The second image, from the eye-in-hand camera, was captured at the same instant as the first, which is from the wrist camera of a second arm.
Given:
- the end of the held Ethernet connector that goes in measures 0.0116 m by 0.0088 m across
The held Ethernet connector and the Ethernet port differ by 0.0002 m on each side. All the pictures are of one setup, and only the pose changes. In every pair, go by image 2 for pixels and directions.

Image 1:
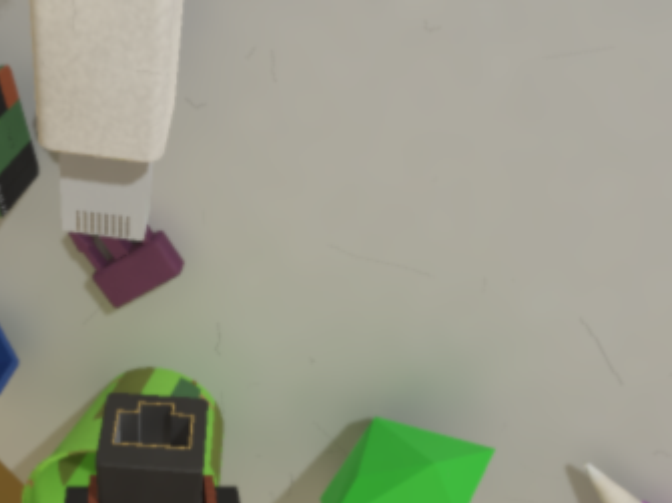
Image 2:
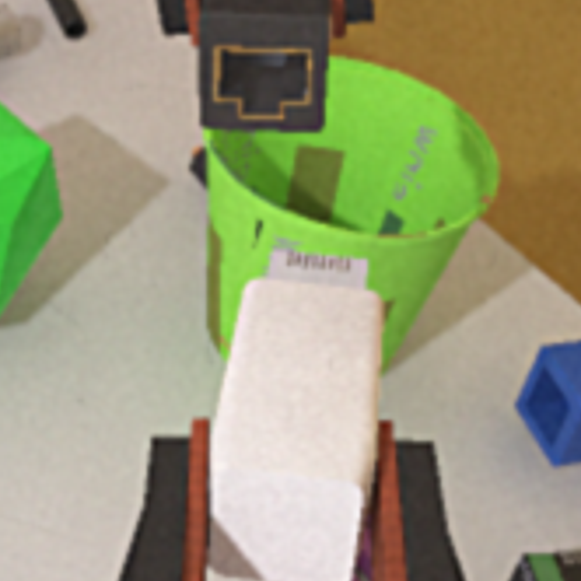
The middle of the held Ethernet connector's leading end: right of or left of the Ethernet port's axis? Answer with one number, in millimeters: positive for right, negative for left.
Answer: 8

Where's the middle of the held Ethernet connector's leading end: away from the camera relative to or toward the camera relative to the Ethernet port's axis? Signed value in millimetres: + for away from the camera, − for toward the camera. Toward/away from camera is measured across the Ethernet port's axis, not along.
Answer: 12

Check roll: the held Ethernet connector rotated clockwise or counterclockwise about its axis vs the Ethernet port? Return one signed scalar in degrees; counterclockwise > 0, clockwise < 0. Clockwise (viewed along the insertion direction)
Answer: -2.5

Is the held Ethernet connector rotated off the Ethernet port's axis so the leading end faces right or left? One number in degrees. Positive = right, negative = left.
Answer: 3.5
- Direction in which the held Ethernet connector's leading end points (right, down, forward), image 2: [0.11, -0.58, 0.80]

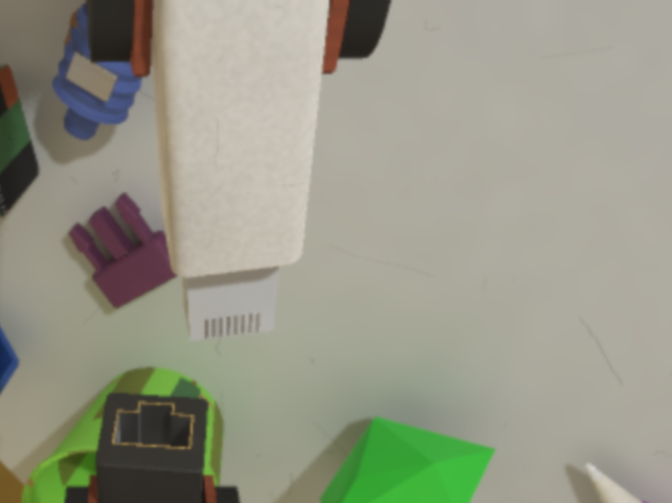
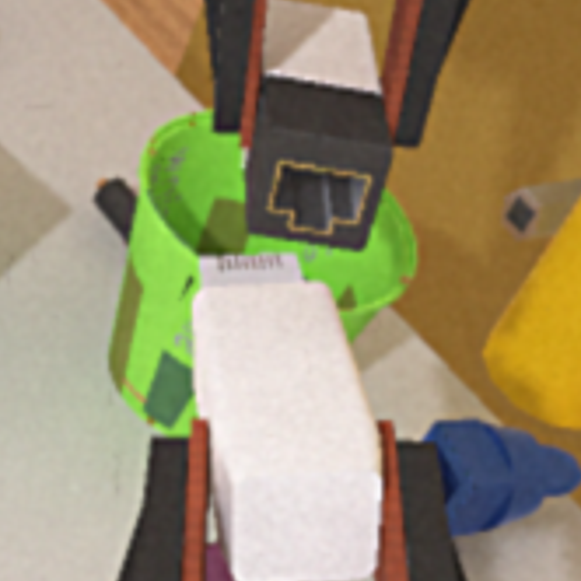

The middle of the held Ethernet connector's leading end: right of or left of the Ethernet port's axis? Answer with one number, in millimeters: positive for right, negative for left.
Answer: -10

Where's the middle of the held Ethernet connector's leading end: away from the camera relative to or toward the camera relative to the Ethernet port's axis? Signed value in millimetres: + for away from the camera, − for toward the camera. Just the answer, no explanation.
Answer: -2

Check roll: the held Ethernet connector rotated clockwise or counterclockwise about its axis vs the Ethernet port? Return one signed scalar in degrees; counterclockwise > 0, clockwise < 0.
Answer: 10.9

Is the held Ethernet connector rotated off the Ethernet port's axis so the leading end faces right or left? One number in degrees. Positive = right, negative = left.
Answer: -5.4
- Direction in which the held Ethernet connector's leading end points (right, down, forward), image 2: [-0.10, -0.58, 0.81]

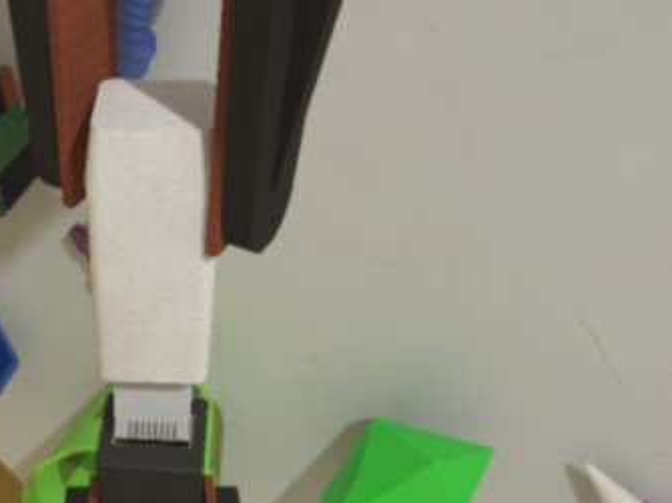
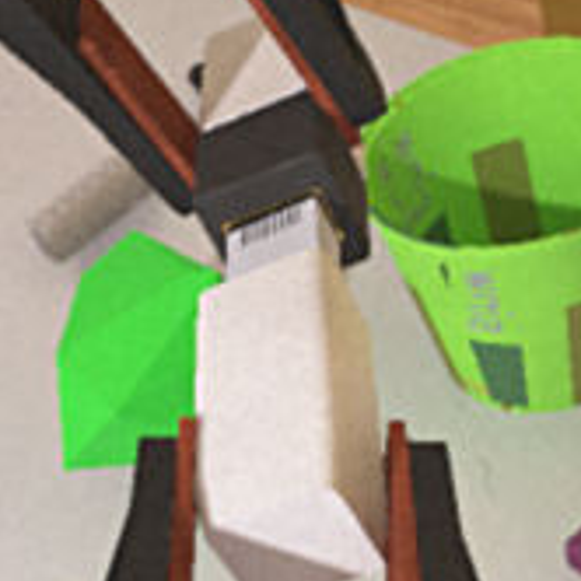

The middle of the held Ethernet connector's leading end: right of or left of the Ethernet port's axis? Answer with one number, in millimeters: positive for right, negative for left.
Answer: 0

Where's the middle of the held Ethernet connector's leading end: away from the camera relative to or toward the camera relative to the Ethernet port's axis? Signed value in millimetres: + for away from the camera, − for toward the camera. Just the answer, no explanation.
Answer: 0

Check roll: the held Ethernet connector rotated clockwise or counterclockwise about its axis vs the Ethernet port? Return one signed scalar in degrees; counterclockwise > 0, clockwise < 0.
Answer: 1.9

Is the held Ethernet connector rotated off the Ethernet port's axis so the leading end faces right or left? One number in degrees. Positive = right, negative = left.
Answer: -1.3
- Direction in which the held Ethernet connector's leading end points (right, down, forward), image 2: [0.01, -0.71, 0.70]

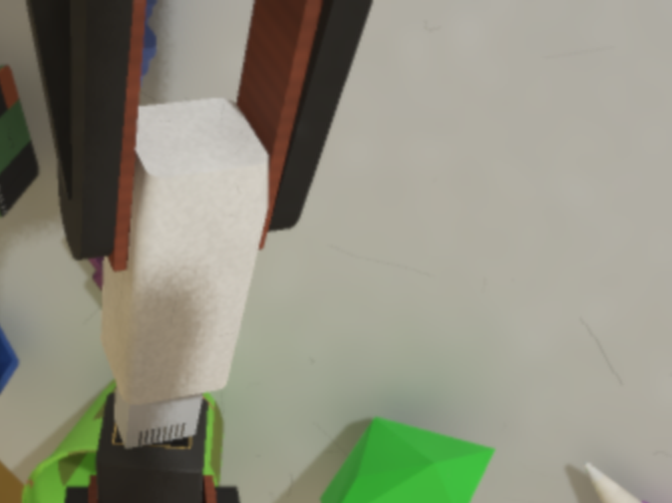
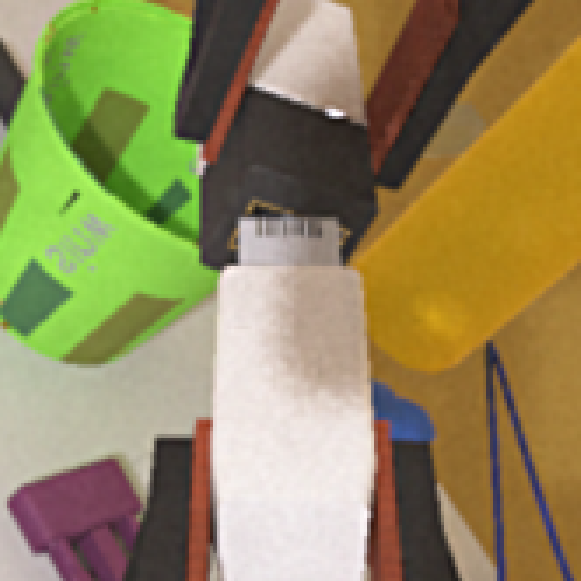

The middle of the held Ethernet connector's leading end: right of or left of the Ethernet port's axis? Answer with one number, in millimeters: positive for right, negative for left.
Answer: 0

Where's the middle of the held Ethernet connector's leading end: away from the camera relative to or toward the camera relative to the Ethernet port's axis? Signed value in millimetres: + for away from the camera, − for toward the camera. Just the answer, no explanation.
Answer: 0

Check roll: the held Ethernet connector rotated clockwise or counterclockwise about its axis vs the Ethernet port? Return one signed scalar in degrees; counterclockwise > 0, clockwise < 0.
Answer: 22.7

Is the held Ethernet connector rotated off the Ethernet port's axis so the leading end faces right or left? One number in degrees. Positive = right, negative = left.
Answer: 2.1
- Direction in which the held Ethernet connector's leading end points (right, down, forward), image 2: [0.02, -0.70, 0.72]

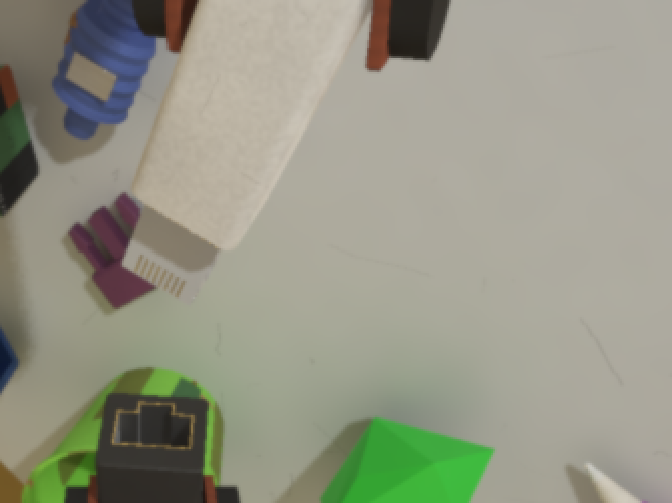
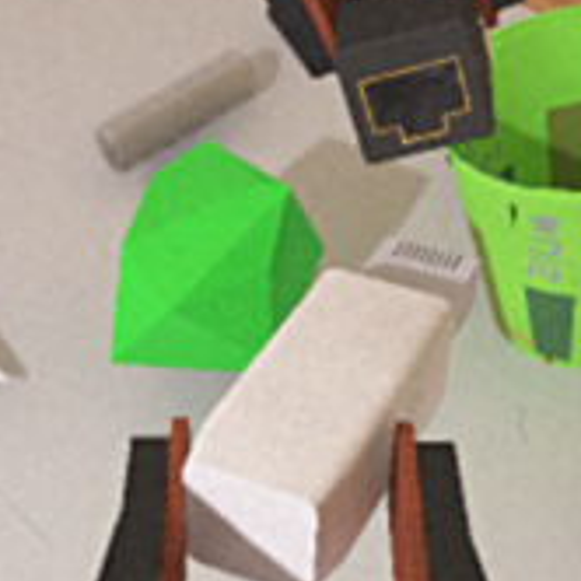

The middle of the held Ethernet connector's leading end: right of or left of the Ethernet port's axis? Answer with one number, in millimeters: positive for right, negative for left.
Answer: 3

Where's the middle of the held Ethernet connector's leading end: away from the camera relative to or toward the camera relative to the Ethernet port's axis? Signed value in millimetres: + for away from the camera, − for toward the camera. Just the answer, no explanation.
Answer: 11

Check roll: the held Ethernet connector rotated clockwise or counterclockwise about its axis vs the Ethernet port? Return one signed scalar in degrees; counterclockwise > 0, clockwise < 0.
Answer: -19.4

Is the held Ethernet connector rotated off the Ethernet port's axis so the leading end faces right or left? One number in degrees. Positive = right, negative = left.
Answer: 19.6
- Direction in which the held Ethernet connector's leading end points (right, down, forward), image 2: [0.44, -0.59, 0.67]

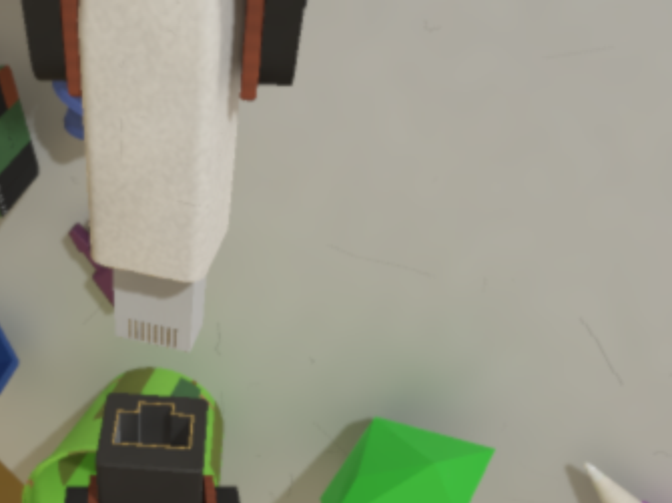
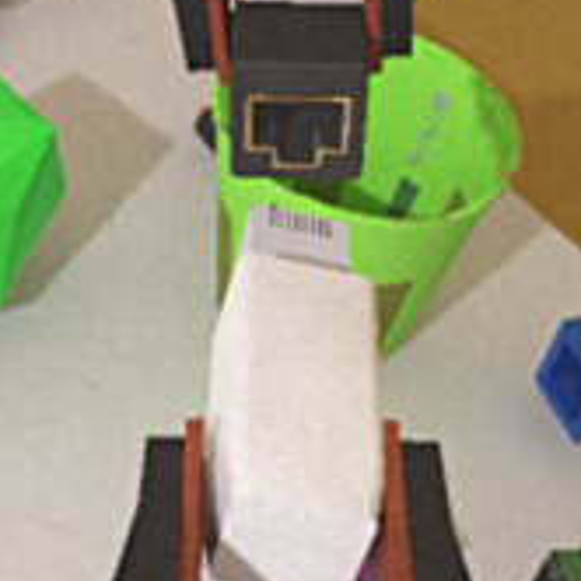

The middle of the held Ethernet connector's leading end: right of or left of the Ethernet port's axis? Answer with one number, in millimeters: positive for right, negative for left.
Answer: 0

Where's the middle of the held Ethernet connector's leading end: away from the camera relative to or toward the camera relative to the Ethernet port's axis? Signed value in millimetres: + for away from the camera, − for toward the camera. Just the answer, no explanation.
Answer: 5

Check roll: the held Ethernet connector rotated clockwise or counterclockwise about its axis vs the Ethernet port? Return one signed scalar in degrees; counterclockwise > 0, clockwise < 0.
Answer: -13.3

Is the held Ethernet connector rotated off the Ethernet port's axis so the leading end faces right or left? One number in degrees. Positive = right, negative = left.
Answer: 0.0
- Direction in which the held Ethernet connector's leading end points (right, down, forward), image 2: [0.04, -0.71, 0.70]
